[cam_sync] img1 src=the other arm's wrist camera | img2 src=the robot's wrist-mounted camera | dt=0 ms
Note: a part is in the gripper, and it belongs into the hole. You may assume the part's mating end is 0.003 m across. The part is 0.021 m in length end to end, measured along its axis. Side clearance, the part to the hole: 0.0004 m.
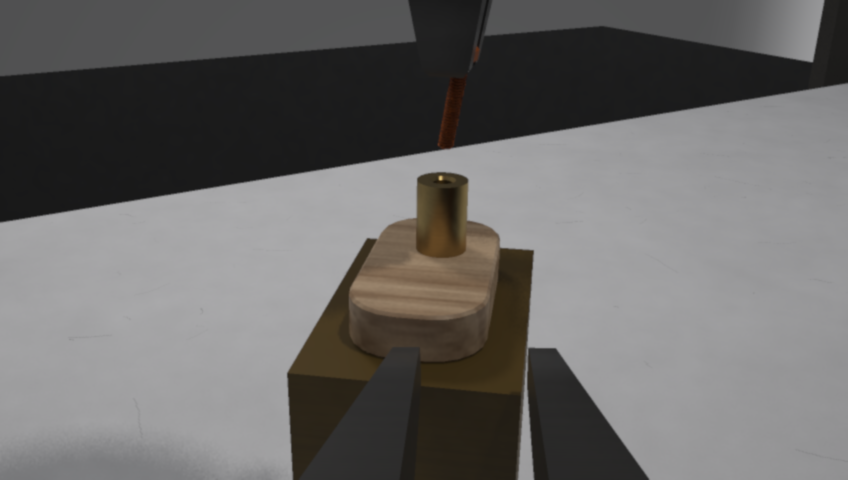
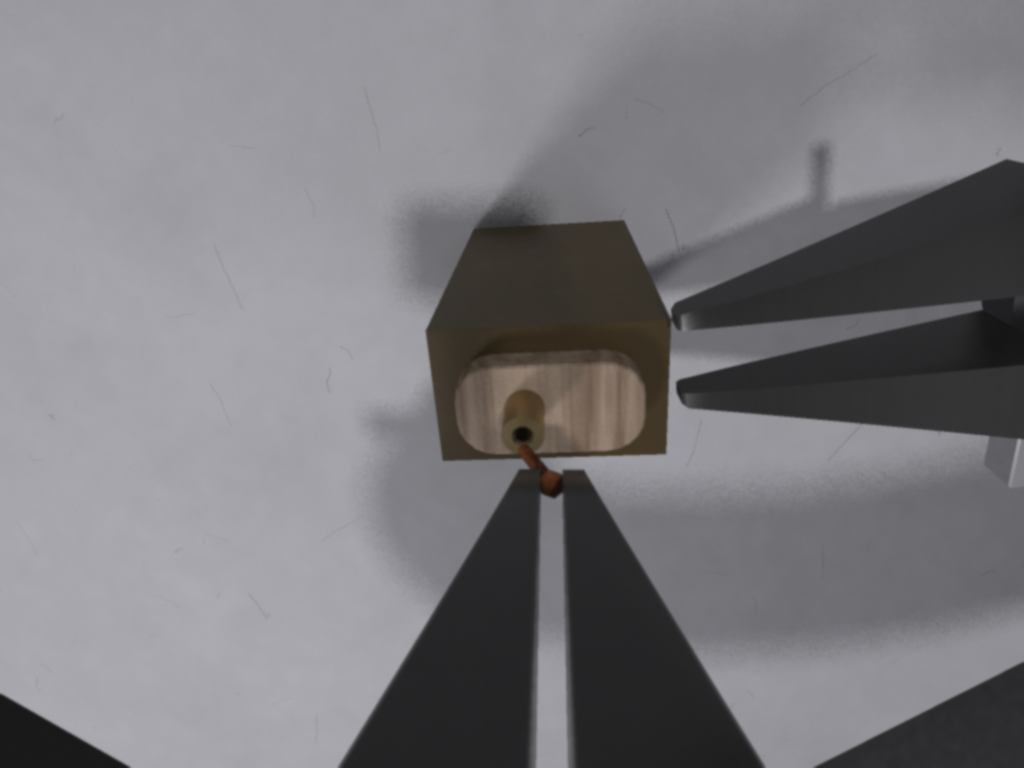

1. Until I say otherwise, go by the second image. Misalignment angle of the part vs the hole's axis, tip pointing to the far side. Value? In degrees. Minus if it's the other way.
+13
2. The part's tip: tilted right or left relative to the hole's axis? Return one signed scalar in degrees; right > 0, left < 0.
-17
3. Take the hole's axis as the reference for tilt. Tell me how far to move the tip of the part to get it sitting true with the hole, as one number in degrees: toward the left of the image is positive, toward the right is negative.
-17°
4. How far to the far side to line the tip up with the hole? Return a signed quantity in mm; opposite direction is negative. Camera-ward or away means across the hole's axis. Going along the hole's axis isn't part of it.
0
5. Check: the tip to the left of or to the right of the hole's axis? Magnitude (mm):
0 mm
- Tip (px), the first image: (445, 145)
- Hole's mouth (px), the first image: (442, 179)
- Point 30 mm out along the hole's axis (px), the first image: (446, 20)
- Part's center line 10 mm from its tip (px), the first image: (454, 100)
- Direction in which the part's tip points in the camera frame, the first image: [-0.14, 0.74, 0.66]
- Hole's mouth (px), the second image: (522, 436)
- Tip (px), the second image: (523, 450)
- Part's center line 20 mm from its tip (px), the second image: (551, 483)
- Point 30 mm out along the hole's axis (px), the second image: (516, 514)
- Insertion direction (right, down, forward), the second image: [0.05, -0.43, 0.90]
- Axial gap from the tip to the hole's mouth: 7 mm
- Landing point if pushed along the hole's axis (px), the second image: (524, 434)
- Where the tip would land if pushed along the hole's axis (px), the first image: (444, 180)
